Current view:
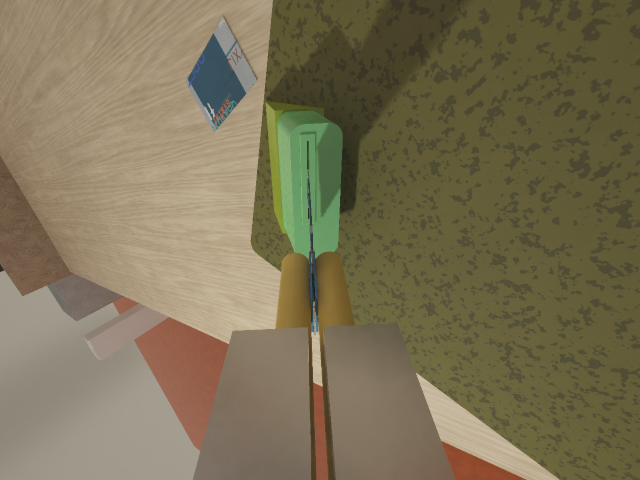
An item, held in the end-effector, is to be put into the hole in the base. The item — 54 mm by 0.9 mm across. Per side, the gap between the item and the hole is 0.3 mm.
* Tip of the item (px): [309, 209]
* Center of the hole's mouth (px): [308, 182]
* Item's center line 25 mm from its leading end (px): [310, 225]
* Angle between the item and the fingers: 0 degrees
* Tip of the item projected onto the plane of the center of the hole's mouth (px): [306, 203]
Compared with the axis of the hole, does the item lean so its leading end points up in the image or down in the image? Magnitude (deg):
3 degrees down
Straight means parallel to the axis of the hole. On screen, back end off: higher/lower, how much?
Higher, 3°
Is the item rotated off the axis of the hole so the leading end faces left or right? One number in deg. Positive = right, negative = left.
+14
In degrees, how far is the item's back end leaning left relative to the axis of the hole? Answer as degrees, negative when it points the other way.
+14
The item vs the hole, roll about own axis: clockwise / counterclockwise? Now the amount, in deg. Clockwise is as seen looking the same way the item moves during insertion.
1 degree counterclockwise
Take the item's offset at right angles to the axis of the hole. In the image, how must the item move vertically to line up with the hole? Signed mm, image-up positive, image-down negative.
+15.2 mm
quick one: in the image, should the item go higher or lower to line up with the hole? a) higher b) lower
a
